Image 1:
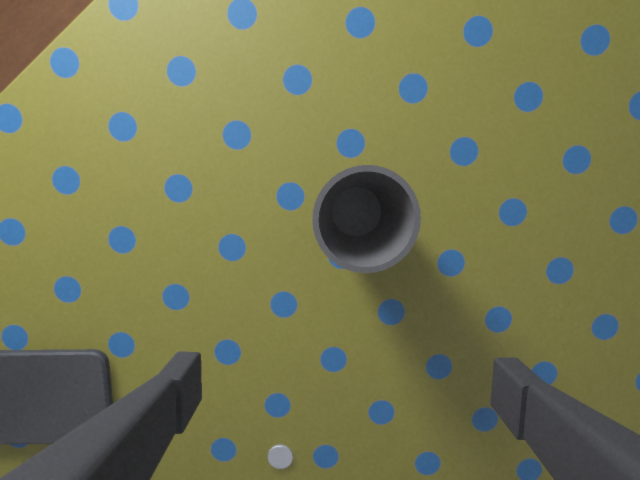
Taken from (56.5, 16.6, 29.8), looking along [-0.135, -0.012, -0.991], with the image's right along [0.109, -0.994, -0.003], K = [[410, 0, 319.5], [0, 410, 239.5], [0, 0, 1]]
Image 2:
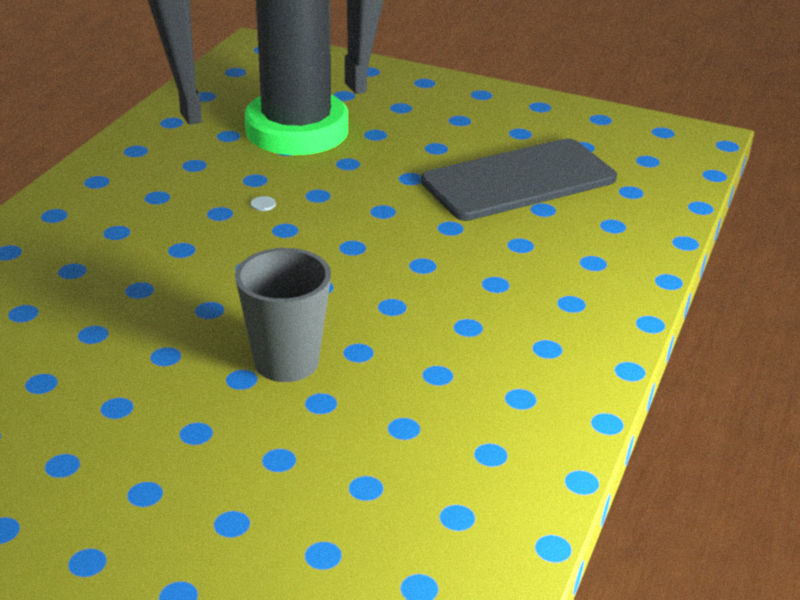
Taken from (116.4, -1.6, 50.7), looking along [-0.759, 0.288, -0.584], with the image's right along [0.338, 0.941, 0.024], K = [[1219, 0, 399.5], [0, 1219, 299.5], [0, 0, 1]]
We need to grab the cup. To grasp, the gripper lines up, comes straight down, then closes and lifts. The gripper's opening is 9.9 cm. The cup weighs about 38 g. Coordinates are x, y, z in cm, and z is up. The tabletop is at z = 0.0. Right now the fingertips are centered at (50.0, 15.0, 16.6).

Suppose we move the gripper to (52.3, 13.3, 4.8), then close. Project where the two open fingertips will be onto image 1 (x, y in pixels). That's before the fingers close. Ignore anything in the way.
(286, 255) and (446, 258)

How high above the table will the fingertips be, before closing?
4.8 cm

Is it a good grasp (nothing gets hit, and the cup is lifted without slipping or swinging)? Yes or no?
No

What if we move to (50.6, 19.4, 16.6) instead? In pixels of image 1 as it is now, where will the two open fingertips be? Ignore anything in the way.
(72, 344) and (364, 350)

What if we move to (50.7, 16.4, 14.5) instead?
(181, 332) and (436, 336)
